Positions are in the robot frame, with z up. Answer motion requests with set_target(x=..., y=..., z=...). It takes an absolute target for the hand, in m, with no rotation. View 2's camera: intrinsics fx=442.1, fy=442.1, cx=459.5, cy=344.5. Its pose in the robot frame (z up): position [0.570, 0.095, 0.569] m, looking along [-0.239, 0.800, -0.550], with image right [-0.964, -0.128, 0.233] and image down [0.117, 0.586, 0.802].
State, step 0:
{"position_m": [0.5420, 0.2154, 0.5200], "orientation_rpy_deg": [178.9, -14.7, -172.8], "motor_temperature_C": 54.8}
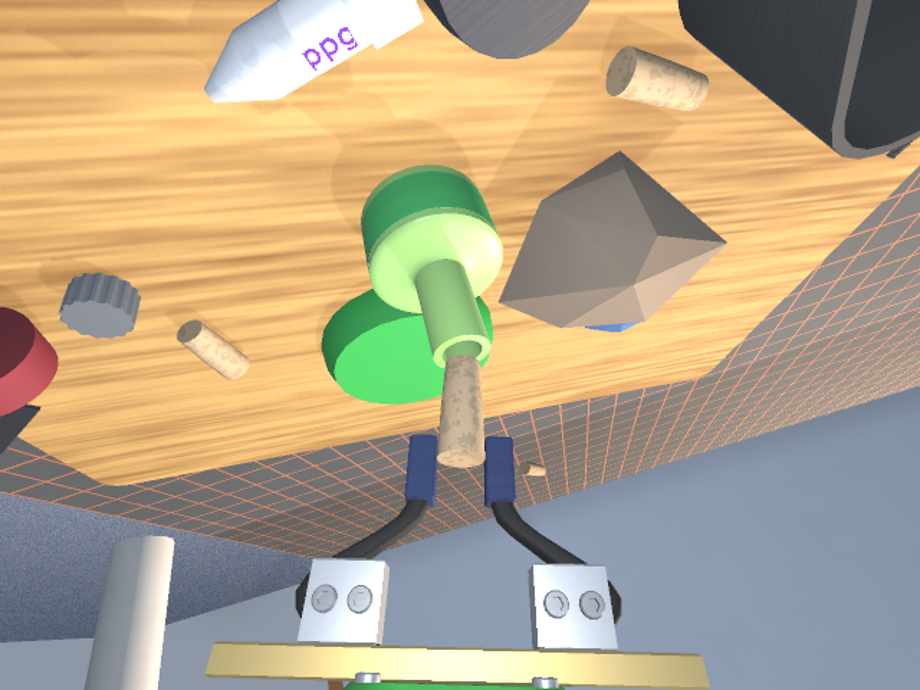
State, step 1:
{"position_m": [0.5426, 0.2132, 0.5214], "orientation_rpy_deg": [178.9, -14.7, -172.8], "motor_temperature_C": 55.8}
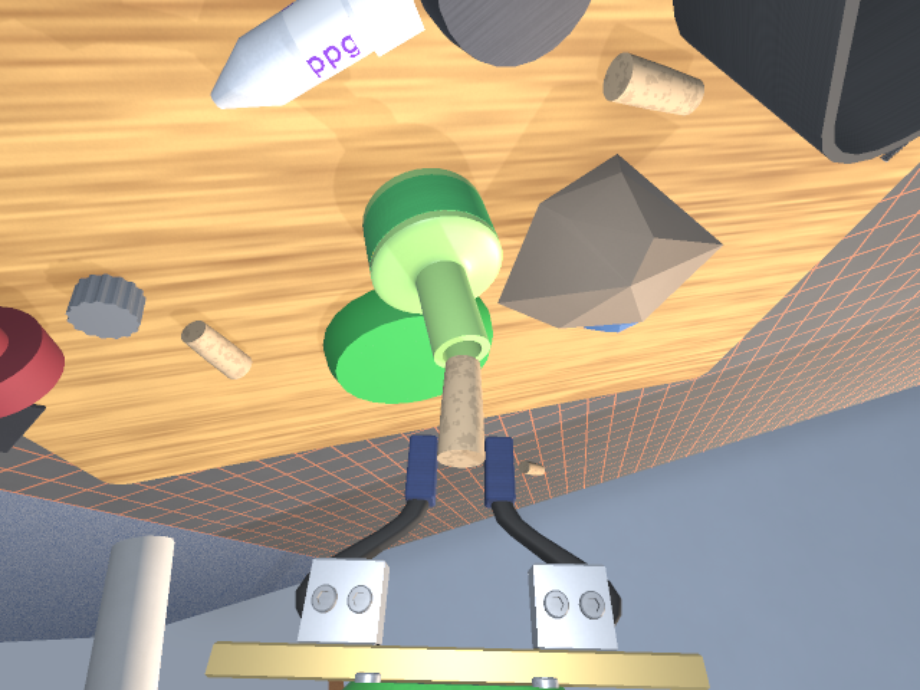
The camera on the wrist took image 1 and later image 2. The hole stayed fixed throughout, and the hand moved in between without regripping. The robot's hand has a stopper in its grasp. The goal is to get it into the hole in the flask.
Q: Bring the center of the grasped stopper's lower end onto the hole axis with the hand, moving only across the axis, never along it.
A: set_target(x=0.5424, y=0.2108, z=0.5214)
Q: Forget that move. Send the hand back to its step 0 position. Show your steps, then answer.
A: Now at [0.5426, 0.2132, 0.5214]
Move by [-0.0006, 0.0022, -0.0014]
x: 0.5426 - 0.0006 = 0.5420
y: 0.2132 + 0.0022 = 0.2154
z: 0.5214 - 0.0014 = 0.5200
Answer: set_target(x=0.5420, y=0.2154, z=0.5200)
